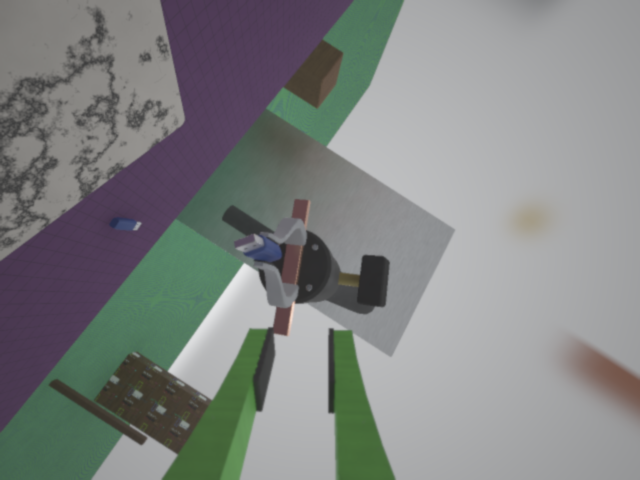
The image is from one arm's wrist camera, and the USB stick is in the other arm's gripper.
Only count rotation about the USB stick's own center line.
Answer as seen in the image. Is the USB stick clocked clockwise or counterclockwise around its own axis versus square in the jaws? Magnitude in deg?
counterclockwise, 25.9 degrees
